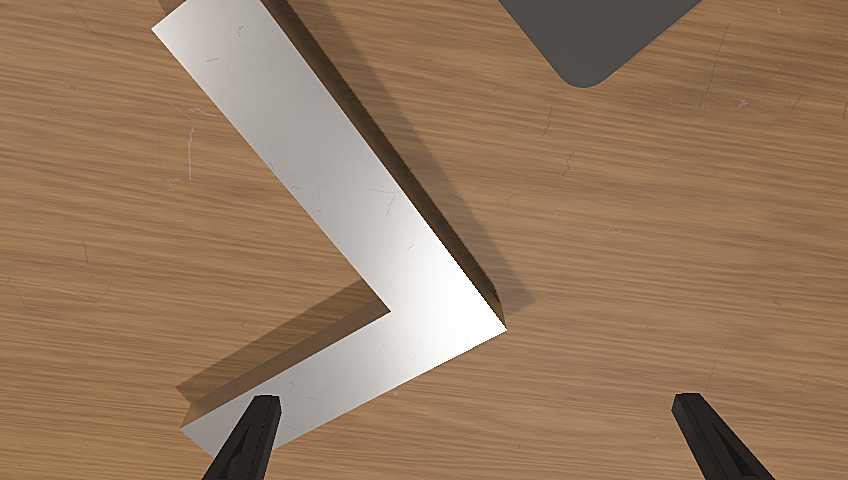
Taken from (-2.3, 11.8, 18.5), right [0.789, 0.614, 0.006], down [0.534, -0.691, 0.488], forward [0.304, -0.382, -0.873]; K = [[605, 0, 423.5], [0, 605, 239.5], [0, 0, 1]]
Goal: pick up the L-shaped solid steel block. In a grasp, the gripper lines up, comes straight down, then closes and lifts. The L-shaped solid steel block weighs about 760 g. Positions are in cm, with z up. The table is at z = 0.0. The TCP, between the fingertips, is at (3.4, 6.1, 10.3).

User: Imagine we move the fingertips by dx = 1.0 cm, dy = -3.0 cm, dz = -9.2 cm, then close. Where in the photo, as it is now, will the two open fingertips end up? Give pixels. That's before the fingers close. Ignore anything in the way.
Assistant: (314, 273) and (524, 272)

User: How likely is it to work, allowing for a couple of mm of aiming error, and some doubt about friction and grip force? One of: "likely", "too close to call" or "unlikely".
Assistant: unlikely
